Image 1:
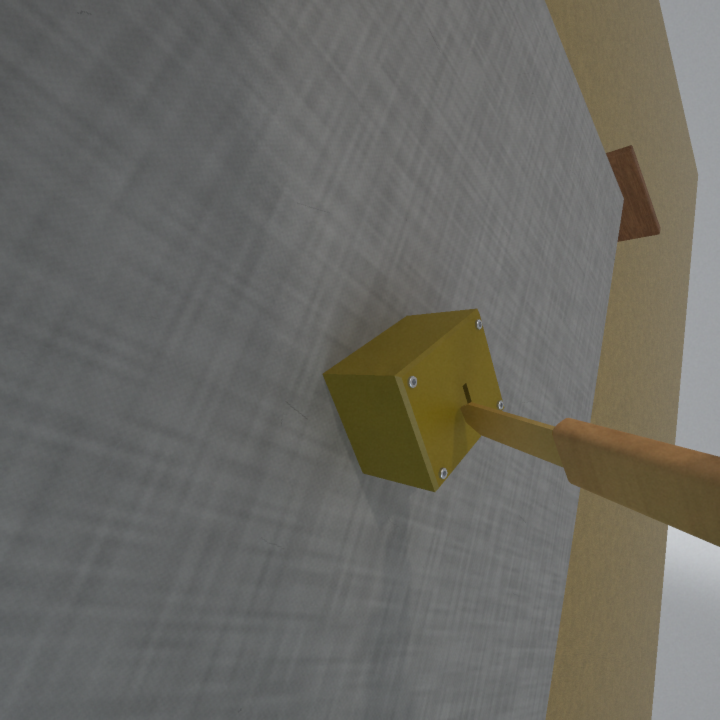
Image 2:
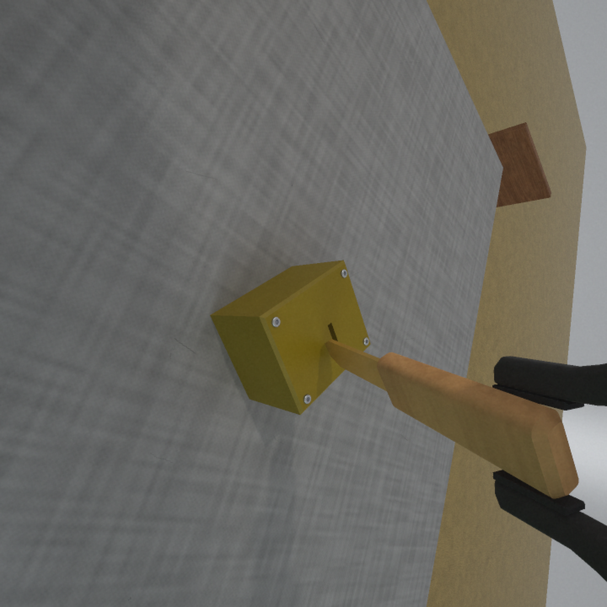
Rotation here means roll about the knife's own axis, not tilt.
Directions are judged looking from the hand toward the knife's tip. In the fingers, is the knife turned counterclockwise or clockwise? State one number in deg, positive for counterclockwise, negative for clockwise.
28
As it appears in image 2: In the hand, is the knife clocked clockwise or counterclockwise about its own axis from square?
Counterclockwise
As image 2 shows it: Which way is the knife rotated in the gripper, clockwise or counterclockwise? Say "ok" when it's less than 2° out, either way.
Counterclockwise
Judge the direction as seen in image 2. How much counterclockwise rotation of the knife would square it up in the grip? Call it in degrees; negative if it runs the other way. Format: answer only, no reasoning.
-28
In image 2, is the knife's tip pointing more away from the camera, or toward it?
Away
